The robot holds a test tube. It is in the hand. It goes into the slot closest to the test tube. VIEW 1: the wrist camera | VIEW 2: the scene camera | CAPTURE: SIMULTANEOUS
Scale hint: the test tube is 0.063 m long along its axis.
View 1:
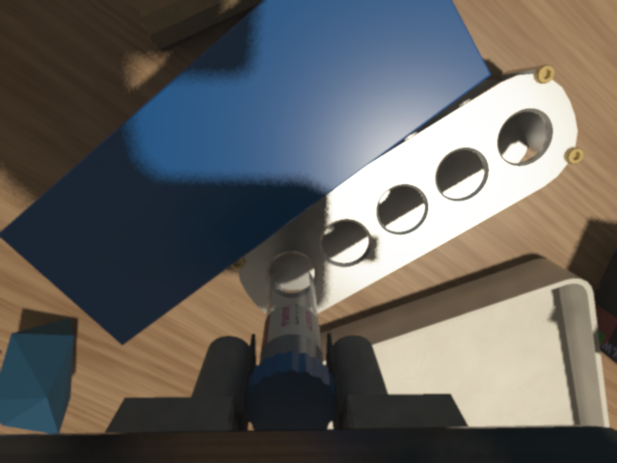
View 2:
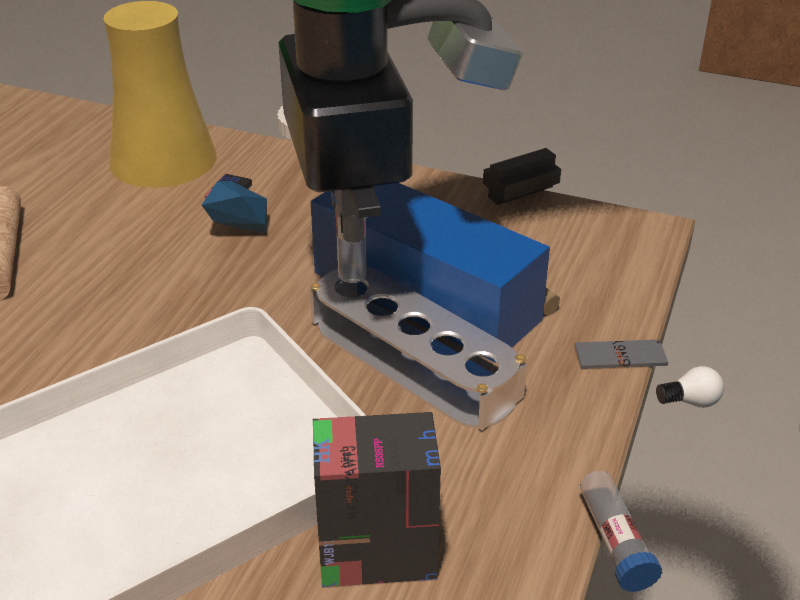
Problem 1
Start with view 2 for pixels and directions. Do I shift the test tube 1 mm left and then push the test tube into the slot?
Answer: Yes. It's already straight, so go ahead.
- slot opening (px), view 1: (291, 275)
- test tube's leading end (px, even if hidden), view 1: (292, 283)
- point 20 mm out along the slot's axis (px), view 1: (291, 298)
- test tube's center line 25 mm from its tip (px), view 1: (291, 317)
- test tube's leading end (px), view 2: (352, 275)
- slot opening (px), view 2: (351, 286)
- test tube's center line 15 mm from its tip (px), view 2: (351, 255)
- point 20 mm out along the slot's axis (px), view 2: (350, 260)
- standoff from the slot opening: 9 mm
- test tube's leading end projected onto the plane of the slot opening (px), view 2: (352, 286)
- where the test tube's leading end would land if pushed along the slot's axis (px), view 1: (292, 273)
